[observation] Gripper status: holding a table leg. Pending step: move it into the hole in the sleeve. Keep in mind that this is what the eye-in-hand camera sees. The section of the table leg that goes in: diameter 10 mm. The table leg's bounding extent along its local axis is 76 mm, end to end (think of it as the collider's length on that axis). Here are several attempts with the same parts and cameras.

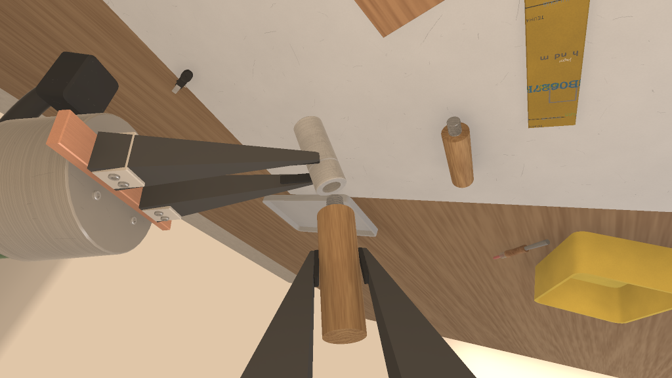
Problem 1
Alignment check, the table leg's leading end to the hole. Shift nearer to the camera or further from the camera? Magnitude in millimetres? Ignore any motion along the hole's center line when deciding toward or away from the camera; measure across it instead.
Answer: 4 mm nearer
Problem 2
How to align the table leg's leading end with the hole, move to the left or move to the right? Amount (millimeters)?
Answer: 1 mm right
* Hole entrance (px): (331,187)
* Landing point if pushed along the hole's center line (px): (331,190)

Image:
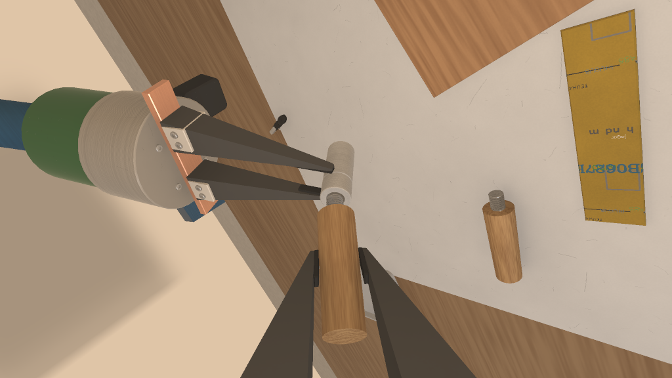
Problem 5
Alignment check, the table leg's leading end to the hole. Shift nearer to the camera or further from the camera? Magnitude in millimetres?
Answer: 4 mm further
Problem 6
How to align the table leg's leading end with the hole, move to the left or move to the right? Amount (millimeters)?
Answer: 0 mm
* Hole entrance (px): (335,198)
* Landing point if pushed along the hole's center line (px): (335,194)

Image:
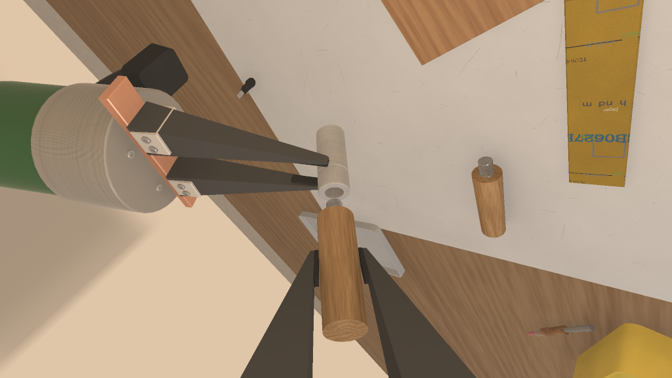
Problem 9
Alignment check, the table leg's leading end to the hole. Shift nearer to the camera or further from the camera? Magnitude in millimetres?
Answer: 6 mm nearer
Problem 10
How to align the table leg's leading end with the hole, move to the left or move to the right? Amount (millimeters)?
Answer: 0 mm
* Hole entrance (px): (334,192)
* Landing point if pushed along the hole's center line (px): (333,198)

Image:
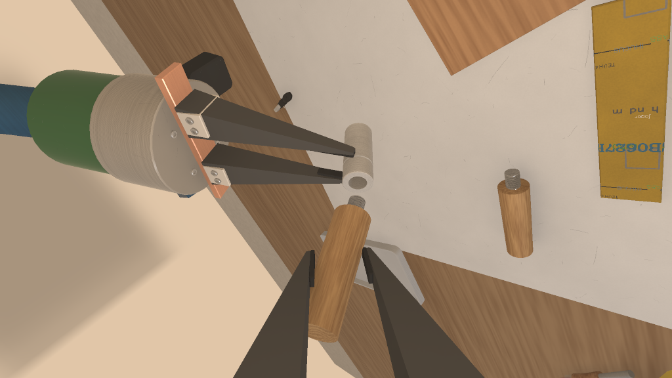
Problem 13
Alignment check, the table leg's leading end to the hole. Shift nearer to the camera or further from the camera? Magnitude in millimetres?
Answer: 2 mm nearer
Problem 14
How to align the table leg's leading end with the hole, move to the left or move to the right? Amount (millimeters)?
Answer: 0 mm
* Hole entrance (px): (357,183)
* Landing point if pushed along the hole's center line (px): (357,184)

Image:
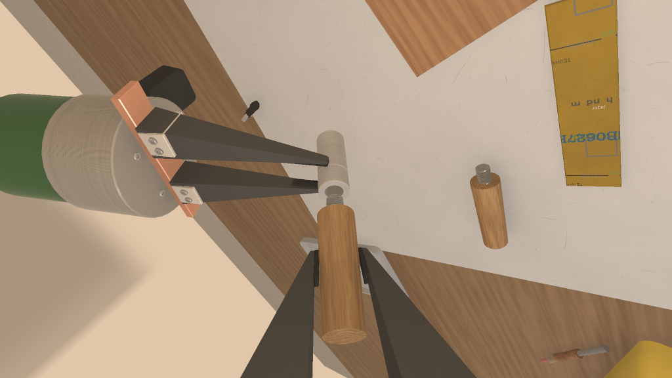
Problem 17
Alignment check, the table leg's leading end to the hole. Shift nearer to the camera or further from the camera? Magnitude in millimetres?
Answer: 0 mm
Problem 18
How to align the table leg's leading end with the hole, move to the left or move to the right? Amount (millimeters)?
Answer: 0 mm
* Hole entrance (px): (334,191)
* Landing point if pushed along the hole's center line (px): (334,191)

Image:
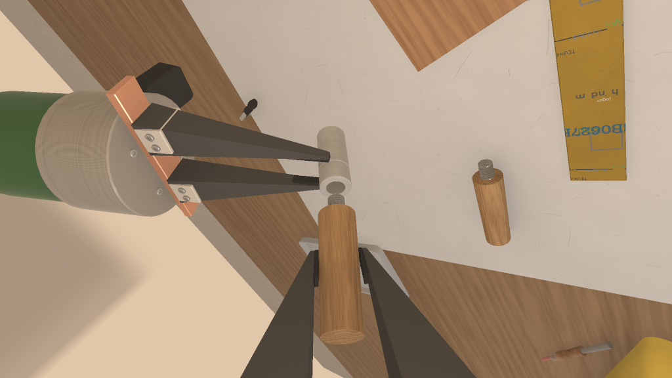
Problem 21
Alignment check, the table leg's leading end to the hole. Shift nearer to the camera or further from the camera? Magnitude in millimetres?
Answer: 4 mm nearer
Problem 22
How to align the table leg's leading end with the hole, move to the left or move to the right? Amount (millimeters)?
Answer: 0 mm
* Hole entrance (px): (335,188)
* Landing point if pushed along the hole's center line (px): (335,192)
